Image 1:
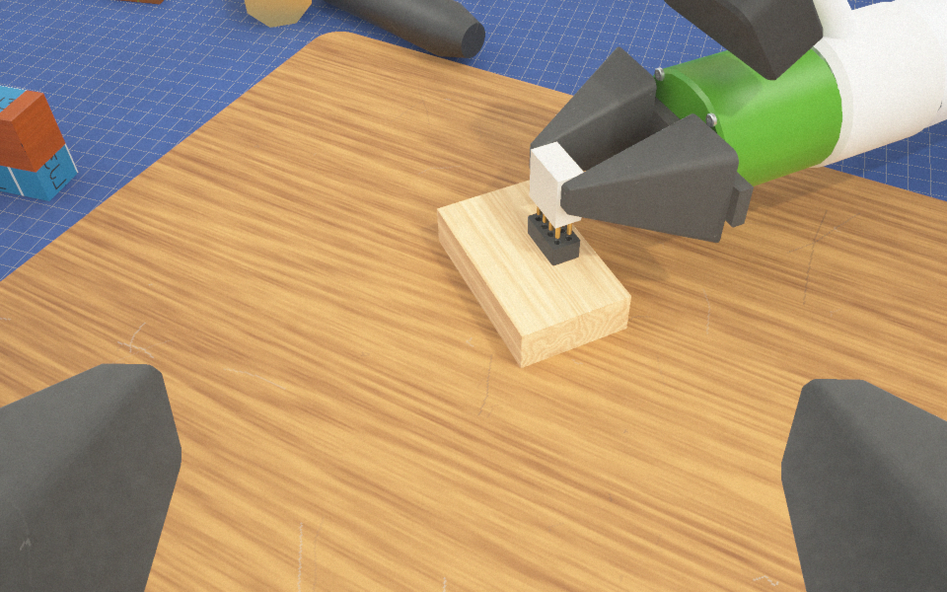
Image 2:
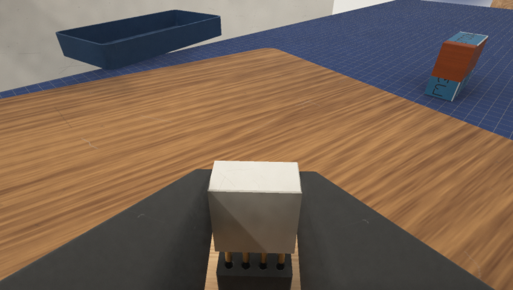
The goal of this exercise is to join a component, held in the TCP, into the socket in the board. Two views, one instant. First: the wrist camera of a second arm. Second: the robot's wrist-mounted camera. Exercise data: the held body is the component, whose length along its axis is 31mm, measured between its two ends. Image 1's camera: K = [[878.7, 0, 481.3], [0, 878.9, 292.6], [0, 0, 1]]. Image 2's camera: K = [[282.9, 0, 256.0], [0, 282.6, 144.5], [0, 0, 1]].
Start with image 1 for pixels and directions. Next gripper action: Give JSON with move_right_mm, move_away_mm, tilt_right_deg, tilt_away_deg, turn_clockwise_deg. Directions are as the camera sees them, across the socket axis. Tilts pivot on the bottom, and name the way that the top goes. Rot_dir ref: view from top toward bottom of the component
{"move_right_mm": 0.0, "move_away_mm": -0.1, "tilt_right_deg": 0, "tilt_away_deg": 0, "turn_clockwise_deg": 0}
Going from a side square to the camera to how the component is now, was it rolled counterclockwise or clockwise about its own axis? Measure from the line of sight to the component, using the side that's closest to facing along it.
Counterclockwise
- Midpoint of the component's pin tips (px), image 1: (554, 223)
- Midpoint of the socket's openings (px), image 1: (553, 228)
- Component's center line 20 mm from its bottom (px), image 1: (556, 183)
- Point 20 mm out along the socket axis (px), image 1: (555, 188)
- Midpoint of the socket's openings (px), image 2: (254, 257)
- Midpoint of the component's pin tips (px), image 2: (255, 252)
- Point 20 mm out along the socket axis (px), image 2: (255, 212)
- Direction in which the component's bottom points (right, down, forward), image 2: [0.00, 0.82, 0.57]
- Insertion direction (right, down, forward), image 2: [-0.01, 0.82, 0.57]
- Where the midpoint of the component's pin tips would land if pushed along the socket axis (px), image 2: (255, 257)
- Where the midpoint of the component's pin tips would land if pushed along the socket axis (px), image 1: (553, 228)
